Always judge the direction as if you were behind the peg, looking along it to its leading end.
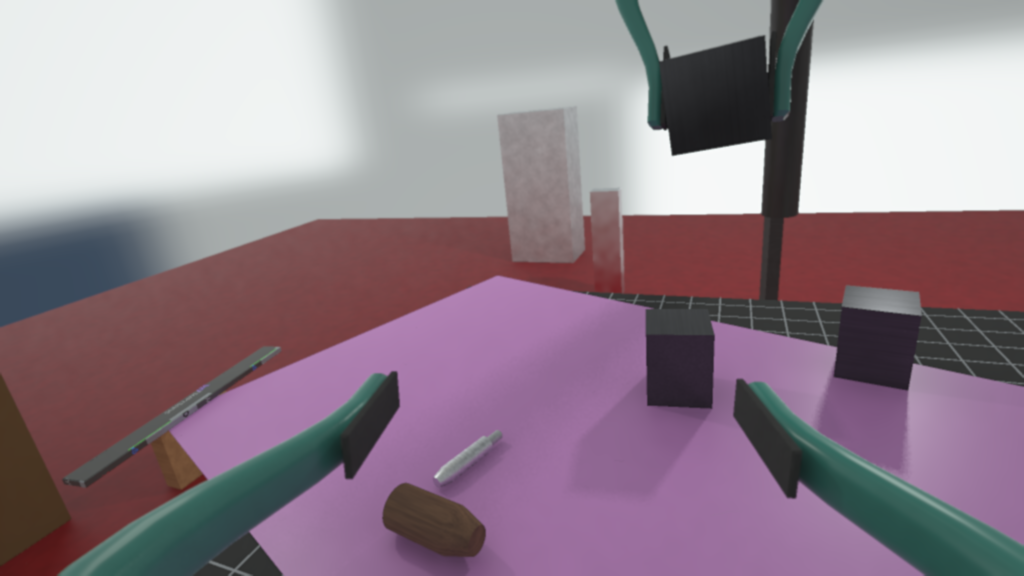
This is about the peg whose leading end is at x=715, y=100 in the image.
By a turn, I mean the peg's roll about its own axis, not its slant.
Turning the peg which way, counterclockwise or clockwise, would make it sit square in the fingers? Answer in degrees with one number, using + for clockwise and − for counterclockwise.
-7
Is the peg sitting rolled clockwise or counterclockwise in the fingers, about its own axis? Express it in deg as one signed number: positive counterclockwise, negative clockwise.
-7
